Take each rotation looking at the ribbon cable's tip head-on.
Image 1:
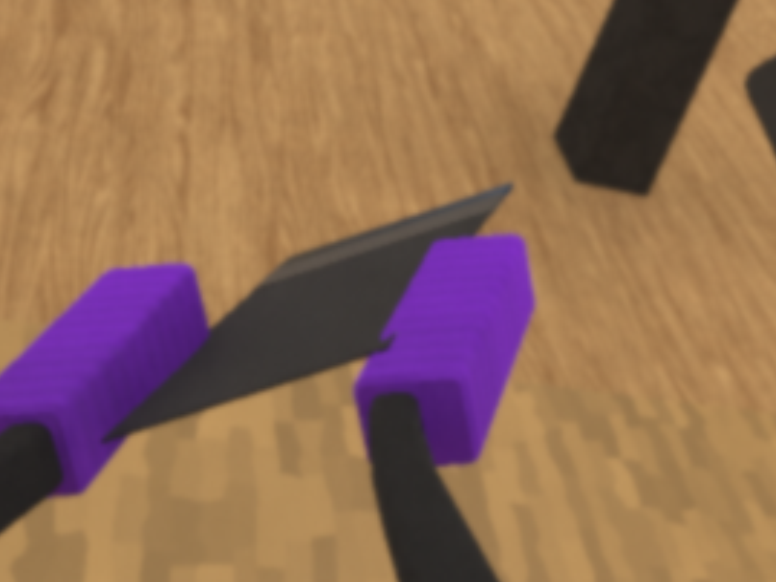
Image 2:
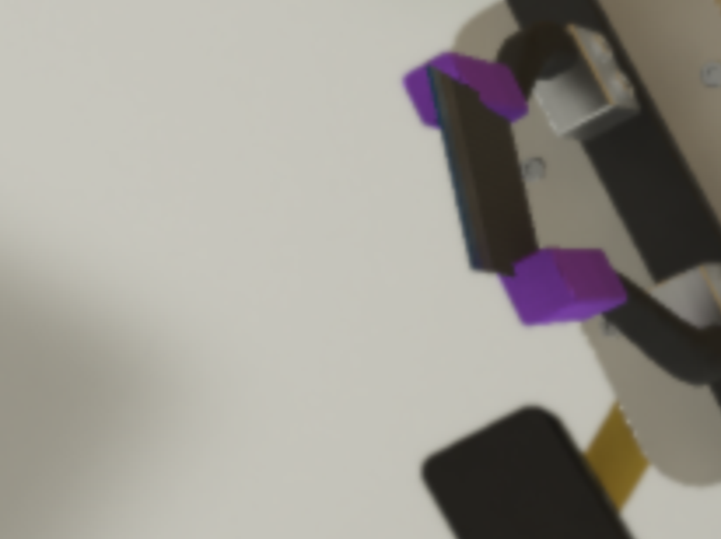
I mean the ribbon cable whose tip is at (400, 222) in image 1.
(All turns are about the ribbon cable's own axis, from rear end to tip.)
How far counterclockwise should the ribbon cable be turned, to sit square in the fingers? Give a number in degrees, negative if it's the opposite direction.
14
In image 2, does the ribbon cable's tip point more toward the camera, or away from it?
Toward
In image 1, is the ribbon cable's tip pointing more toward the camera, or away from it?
Away
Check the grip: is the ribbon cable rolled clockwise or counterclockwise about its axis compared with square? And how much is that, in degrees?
Clockwise, 14 deg
